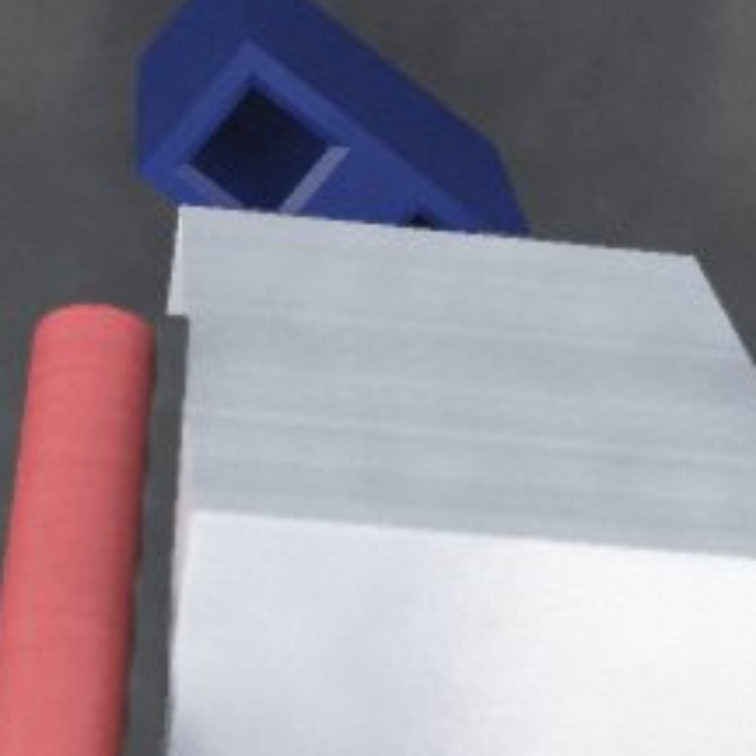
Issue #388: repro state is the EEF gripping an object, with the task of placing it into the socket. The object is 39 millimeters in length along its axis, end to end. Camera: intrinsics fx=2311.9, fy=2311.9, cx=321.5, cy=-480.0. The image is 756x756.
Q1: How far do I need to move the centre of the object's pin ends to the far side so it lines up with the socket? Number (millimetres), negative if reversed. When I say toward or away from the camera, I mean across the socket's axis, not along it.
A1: 0.2
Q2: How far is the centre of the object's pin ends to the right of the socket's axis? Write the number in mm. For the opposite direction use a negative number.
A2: 2.4
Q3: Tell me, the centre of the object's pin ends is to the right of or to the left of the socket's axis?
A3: Right
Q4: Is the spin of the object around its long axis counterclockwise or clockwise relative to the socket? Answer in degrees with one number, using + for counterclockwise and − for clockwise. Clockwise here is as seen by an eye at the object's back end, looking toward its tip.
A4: 32
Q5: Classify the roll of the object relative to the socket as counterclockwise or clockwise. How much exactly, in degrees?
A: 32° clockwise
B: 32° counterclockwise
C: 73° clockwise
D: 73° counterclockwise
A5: B
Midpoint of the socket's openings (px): (343, 223)
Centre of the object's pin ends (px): (394, 255)
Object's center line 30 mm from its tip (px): (473, 569)
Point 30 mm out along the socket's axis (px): (401, 508)
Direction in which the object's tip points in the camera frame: [-0.08, -0.11, 0.99]
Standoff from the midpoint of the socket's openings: 6.0 mm
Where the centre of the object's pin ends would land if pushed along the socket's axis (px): (383, 209)
